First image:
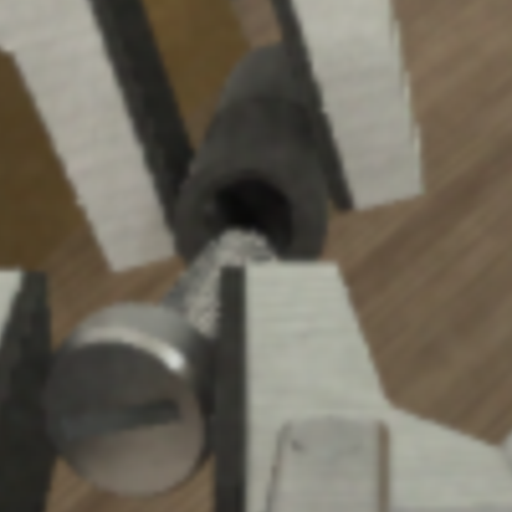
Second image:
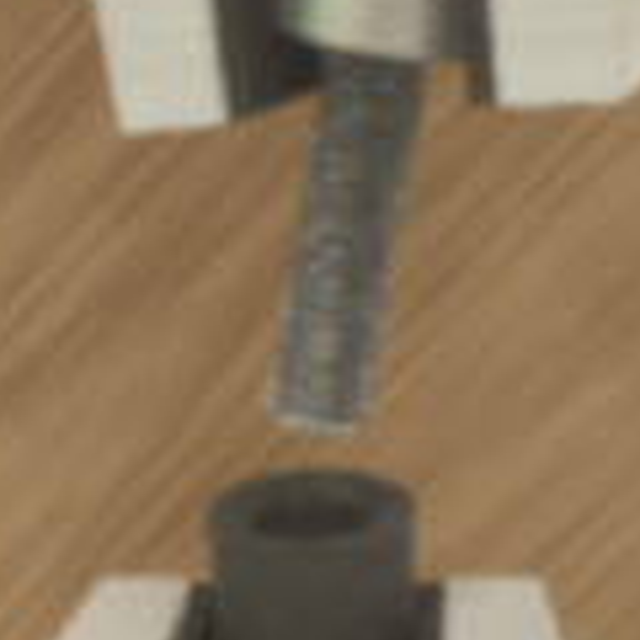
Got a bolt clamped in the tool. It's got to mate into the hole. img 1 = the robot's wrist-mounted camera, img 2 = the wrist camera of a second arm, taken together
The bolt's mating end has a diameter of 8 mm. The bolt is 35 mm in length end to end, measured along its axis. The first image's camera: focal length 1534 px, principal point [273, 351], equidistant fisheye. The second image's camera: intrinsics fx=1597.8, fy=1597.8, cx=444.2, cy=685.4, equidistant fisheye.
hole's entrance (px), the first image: [249, 227]
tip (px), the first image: [243, 266]
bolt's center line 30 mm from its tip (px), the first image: [140, 394]
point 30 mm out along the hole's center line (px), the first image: [217, 344]
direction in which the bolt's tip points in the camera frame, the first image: [0.26, -0.40, 0.88]
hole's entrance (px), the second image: [310, 506]
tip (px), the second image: [316, 413]
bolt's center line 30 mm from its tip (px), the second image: [384, 18]
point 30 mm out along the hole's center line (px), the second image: [297, 108]
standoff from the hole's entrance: 6.8 mm
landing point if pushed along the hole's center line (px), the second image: [319, 497]
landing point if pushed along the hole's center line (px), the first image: [249, 243]
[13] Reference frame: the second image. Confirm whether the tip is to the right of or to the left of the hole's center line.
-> right
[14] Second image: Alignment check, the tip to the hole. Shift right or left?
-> left
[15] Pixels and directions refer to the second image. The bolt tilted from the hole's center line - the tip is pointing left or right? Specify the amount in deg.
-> left, 10°
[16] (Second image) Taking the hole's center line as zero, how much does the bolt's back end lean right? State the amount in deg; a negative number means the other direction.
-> 10
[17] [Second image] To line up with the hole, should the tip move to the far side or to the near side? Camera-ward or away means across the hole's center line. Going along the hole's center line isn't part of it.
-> near side
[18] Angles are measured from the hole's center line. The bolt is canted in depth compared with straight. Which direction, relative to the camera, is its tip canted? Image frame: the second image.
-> Away from the camera
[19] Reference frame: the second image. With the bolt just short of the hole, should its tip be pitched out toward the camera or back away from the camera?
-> Out toward the camera
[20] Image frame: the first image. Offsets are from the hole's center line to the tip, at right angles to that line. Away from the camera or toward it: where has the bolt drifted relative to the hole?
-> Away from it
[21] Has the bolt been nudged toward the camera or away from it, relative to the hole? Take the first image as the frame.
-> Away from it
